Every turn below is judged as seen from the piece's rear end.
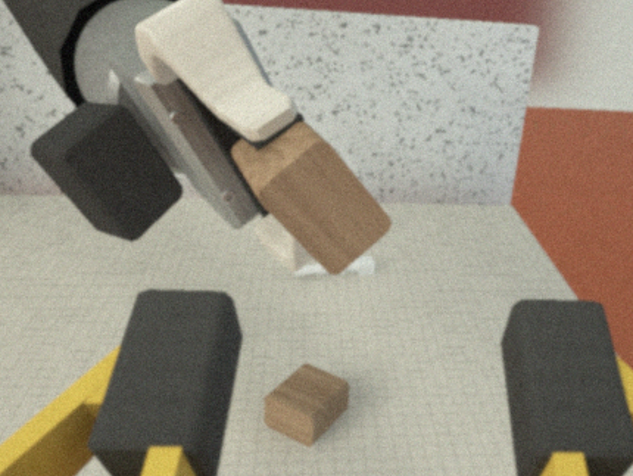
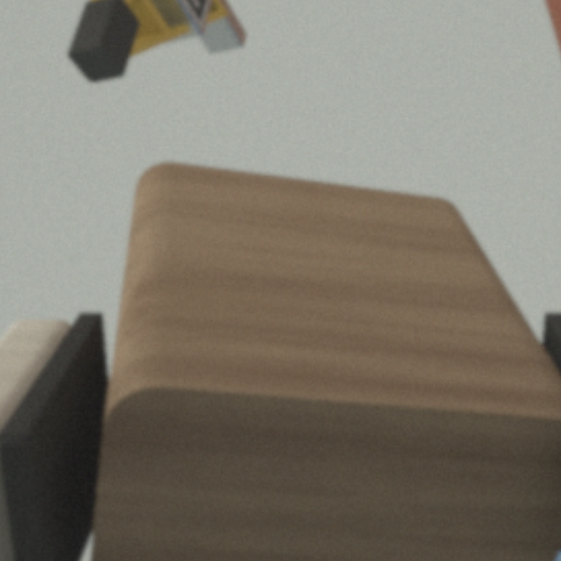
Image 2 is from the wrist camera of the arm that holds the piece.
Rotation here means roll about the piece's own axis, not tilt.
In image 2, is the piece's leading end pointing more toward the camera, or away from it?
away
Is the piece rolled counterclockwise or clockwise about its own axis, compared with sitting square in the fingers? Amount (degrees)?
clockwise, 11°
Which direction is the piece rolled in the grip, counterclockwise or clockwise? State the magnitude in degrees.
clockwise, 11°
